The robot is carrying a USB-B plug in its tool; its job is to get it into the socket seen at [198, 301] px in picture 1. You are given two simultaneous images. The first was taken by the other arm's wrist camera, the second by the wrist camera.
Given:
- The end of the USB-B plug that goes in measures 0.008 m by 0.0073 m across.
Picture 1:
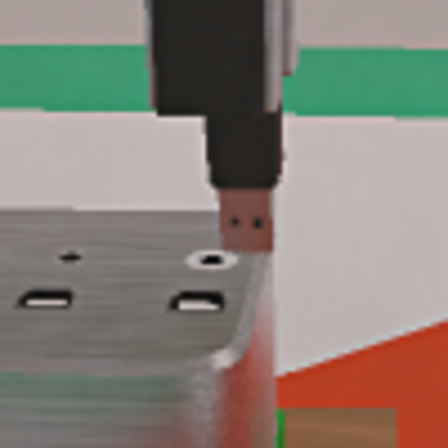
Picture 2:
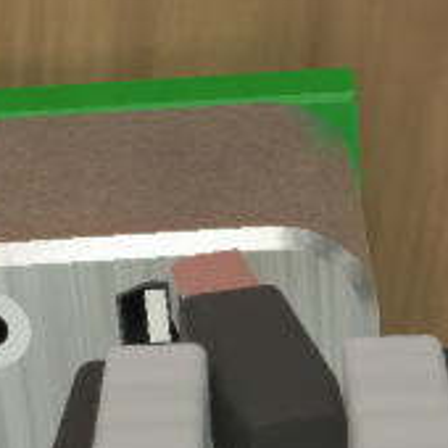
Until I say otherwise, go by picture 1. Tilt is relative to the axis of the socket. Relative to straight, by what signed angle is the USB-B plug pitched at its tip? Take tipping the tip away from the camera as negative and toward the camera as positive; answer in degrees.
-13°
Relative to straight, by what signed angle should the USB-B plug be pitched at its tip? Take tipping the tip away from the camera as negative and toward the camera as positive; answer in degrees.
+13°
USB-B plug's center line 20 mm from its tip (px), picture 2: (251, 373)
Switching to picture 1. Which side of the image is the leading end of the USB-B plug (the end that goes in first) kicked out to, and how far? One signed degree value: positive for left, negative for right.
-2°
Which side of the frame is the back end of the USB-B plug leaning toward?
Left
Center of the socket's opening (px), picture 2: (157, 319)
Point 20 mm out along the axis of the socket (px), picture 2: (148, 405)
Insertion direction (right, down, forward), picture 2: [-0.05, -0.49, 0.87]
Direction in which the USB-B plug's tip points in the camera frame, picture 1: [0.03, 0.85, 0.53]
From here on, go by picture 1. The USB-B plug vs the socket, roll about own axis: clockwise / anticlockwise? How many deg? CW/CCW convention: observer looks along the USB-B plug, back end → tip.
2° clockwise
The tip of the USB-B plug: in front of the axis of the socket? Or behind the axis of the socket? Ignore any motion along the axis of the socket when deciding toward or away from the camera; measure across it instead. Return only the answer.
In front
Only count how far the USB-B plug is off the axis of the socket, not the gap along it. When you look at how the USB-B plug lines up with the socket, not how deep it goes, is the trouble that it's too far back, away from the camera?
No
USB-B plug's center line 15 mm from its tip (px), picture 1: (245, 156)
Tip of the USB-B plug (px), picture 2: (204, 287)
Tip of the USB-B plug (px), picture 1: (250, 240)
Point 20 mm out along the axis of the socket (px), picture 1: (193, 184)
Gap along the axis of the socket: 13 mm
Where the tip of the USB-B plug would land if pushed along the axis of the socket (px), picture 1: (252, 317)
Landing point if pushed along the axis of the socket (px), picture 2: (206, 236)
